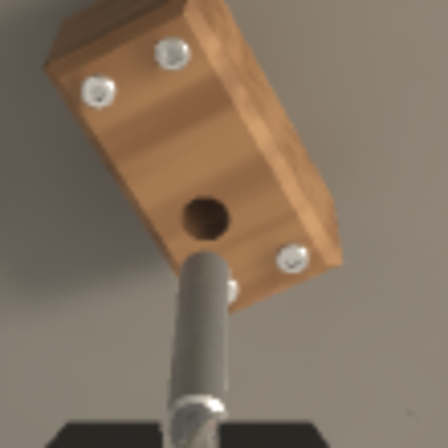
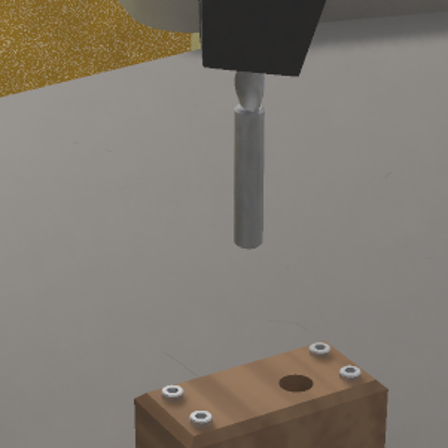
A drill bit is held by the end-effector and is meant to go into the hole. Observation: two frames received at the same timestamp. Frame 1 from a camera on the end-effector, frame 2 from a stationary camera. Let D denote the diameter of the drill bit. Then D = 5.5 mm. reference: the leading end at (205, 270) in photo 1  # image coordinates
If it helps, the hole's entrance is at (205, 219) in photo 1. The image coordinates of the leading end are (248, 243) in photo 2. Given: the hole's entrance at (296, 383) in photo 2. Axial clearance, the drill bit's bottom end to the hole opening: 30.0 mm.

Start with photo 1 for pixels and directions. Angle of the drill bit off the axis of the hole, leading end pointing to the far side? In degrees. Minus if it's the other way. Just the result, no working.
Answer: 0
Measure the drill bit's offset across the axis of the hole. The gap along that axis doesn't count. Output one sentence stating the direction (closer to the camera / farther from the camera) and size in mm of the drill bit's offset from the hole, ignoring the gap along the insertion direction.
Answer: The drill bit is 10 mm closer to the camera.
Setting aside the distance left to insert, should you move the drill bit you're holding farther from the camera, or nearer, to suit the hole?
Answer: Farther
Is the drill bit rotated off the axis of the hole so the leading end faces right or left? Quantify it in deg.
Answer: 0 deg
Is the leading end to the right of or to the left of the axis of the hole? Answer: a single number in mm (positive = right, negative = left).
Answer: 0
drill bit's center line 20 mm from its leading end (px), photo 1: (198, 375)
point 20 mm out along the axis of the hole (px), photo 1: (200, 296)
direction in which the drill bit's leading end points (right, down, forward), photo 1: [0.00, -0.46, 0.89]
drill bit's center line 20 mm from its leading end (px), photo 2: (249, 144)
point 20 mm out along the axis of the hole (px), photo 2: (298, 292)
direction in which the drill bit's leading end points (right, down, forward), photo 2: [-0.04, 0.85, 0.52]
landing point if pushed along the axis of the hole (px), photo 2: (247, 381)
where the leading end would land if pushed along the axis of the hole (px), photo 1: (211, 156)
